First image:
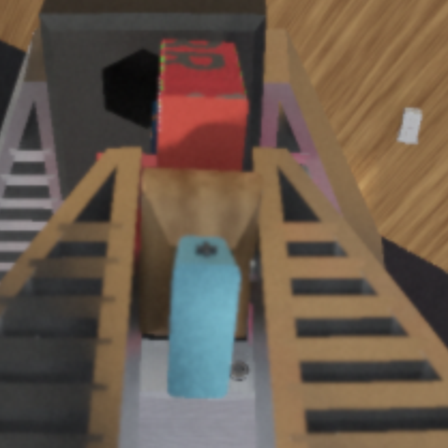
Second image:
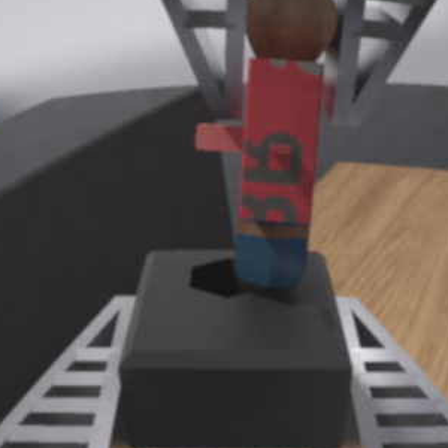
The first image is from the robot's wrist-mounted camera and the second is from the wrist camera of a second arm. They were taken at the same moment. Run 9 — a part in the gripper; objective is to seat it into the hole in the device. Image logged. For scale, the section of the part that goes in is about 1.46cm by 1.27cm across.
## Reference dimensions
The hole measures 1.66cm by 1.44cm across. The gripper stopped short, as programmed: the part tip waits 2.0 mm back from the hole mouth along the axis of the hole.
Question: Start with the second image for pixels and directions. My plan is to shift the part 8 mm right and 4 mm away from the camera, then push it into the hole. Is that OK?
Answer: No. That move goes the wrong way. Swing the part's rear end 3.0° left and 13.3° toward the camera, pivoting on its tip. Roll it 3.9° counterclockwise, as seen from its rear end. Move the part 8 mm left and 4 mm away from the camera. Then slide it straight in.
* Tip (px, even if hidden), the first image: (189, 118)
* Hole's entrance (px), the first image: (144, 89)
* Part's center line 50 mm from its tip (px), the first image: (198, 269)
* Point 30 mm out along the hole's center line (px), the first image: (130, 203)
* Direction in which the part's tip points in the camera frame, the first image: [-0.04, -0.53, 0.85]
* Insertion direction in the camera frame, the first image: [0.02, -0.71, 0.70]
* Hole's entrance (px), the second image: (228, 276)
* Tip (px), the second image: (269, 279)
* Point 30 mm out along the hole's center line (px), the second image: (227, 124)
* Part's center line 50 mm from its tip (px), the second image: (290, 4)
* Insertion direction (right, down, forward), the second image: [-0.01, 0.79, 0.62]
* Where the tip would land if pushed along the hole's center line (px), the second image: (268, 288)
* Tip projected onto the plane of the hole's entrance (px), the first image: (189, 111)
